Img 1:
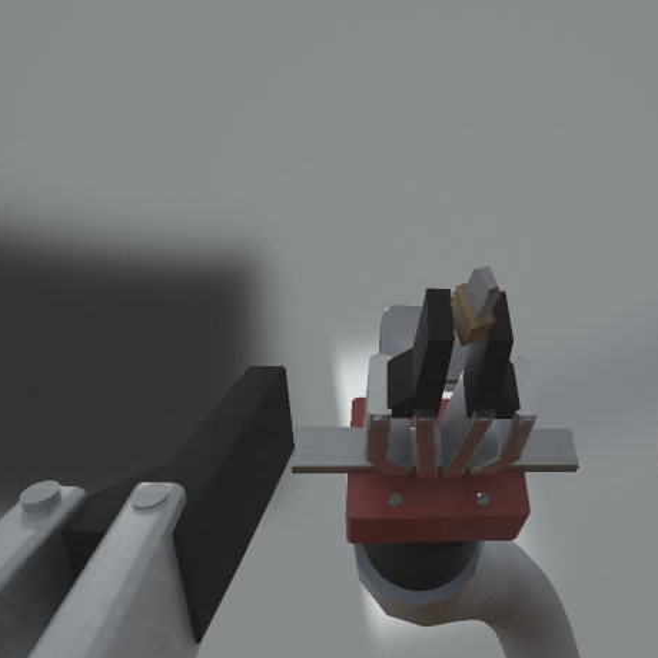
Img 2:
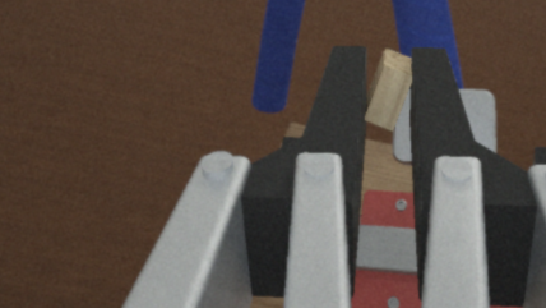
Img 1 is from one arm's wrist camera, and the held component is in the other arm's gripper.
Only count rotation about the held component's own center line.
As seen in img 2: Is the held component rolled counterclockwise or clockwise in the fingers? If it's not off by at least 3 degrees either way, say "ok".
Clockwise
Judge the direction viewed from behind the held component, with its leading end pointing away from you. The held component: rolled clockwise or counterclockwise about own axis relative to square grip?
Clockwise
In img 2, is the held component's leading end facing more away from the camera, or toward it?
Away
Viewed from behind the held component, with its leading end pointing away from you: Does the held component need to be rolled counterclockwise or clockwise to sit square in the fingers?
Counterclockwise
